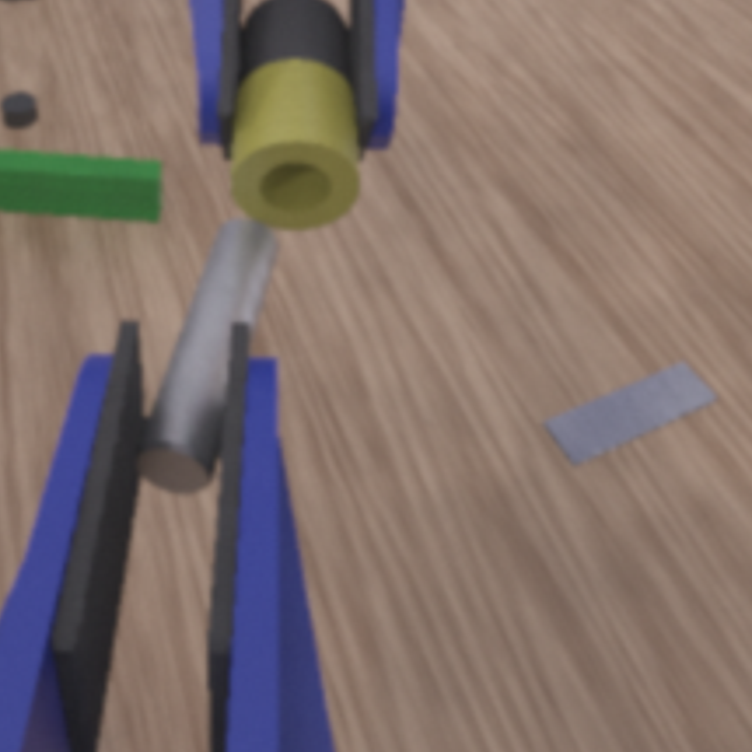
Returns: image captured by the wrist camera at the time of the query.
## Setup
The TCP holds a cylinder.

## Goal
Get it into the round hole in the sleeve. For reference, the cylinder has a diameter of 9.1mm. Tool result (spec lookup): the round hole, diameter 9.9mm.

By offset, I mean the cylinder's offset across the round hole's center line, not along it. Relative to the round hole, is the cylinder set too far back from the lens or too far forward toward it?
Too far back from the lens, 8.6 mm.
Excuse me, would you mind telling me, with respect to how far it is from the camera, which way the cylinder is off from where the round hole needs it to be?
Too far from the camera
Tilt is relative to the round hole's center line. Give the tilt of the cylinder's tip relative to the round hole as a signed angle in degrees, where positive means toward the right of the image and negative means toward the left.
+11°
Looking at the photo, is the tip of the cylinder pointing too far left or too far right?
It's pointing too far right.
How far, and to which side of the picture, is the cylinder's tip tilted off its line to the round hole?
11° to the right
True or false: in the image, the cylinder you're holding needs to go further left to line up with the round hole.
False
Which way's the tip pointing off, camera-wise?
Away from the camera.
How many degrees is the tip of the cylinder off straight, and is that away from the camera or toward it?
6°, away from the camera
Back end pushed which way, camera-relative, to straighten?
Away from the camera.
